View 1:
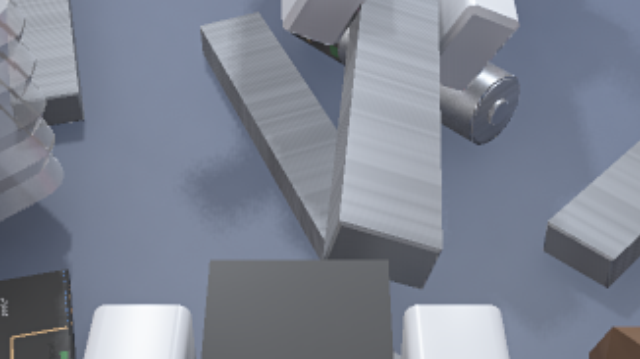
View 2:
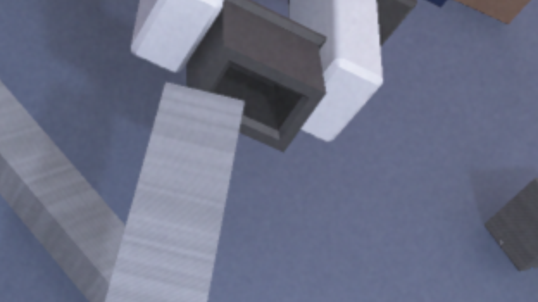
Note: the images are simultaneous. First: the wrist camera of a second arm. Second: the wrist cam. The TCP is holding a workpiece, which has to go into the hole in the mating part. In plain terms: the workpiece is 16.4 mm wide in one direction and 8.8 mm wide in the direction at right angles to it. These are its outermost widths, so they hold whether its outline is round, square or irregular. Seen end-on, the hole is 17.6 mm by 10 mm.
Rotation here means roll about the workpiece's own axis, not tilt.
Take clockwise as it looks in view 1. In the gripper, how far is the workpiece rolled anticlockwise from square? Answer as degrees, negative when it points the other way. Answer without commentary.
9
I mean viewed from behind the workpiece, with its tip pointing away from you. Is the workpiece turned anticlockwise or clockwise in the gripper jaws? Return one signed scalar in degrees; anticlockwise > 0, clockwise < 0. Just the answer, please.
-9
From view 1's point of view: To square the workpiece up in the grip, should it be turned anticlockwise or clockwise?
Clockwise
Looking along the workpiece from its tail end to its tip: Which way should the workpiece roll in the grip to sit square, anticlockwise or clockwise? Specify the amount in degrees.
Anticlockwise, 9°
